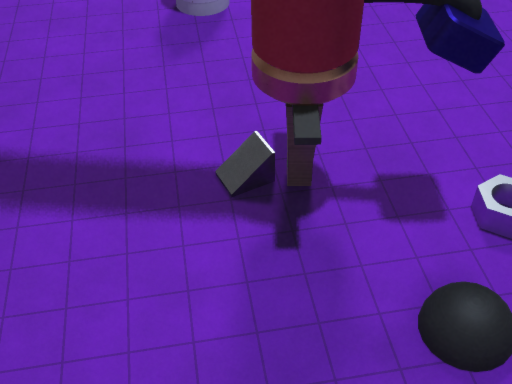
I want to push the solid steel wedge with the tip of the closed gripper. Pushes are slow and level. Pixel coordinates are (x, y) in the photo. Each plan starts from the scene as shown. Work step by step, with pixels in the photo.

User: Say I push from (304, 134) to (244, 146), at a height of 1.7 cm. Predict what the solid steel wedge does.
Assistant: Center of mass: (250, 165)
Looking along the push, its line passes 1.5 cm right of the center of mass.
Pushing on the right turns it counterclockwise.
Answer: It slides, and turns counterclockwise by about 50° (seen from above).

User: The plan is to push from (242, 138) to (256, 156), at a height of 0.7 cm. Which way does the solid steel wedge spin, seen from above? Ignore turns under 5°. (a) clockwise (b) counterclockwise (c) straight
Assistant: Center of mass: (250, 165)
Looking along the push, its line passes 1.1 cm left of the center of mass.
Pushing on the left turns it clockwise.
Answer: a

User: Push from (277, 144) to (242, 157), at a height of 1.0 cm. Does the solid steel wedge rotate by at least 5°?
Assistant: Center of mass: (250, 165)
Looking along the push, its line passes 1.2 cm right of the center of mass.
Pushing on the right turns it counterclockwise.
Answer: Yes.

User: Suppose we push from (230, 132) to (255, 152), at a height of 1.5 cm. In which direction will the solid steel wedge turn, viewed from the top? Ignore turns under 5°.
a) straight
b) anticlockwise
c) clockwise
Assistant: Center of mass: (250, 165)
Looking along the push, its line passes 0.9 cm left of the center of mass.
Pushing on the left turns it clockwise.
Answer: c

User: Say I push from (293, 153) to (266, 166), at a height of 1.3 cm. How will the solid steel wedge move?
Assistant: Center of mass: (250, 165)
Looking along the push, its line passes 1.1 cm left of the center of mass.
Pushing on the left turns it clockwise.
Answer: It slides, and turns clockwise by about 30° (seen from above).

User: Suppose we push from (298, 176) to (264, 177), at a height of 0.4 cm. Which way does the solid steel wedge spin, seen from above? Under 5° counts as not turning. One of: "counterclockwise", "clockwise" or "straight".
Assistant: Center of mass: (250, 165)
Looking along the push, its line passes 0.6 cm left of the center of mass.
Pushing on the left turns it clockwise.
Answer: clockwise
